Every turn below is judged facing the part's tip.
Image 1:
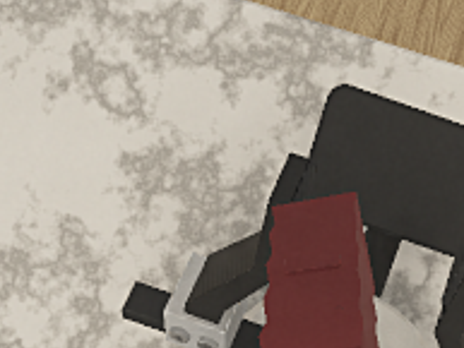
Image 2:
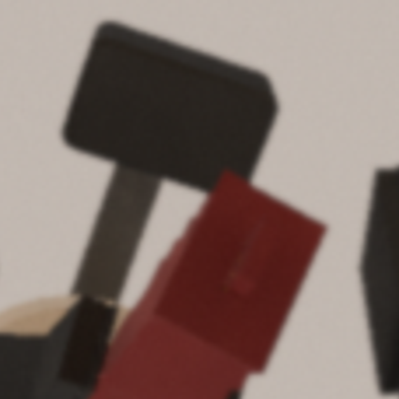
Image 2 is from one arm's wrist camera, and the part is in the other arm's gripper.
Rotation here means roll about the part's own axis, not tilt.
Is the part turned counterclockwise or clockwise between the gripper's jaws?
Clockwise
